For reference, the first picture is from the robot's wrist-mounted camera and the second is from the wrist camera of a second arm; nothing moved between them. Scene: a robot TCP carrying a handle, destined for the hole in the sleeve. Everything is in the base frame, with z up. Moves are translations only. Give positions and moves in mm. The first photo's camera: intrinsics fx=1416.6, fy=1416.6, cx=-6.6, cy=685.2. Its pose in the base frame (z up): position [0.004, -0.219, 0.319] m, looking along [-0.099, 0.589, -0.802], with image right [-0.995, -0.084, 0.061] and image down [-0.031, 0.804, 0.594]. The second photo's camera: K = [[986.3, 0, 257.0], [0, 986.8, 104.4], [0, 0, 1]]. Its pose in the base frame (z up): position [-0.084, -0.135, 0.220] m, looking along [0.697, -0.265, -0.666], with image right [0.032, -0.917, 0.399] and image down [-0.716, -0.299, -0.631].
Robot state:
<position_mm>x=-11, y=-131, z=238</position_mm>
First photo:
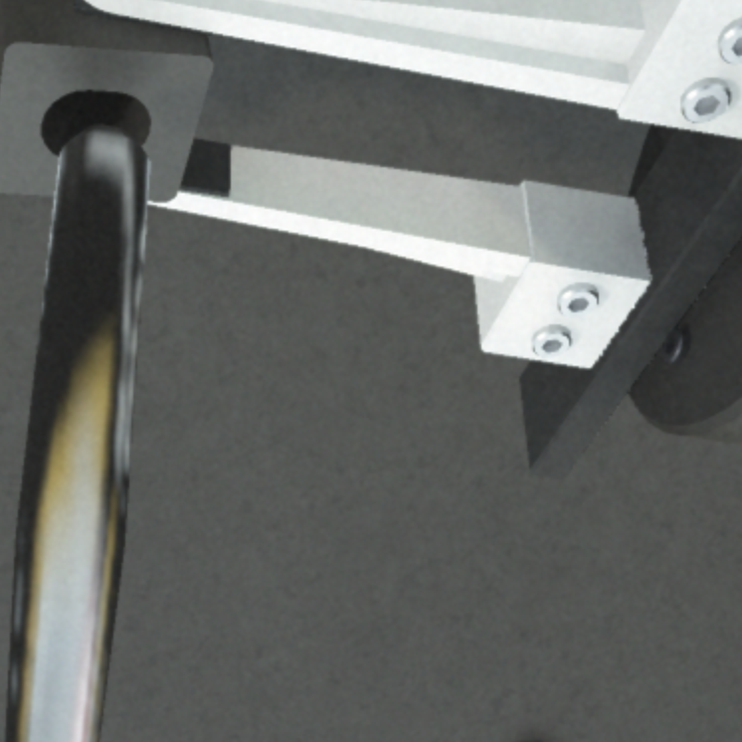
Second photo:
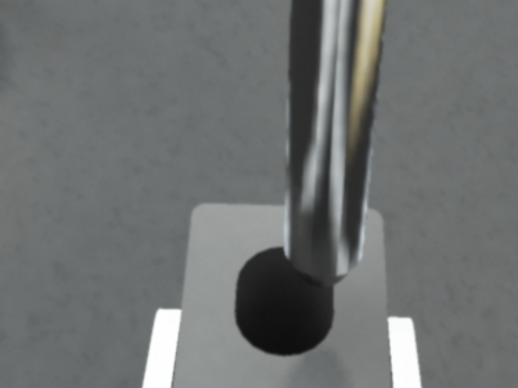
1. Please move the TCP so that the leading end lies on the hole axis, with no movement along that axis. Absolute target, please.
x=-11, y=-128, z=236
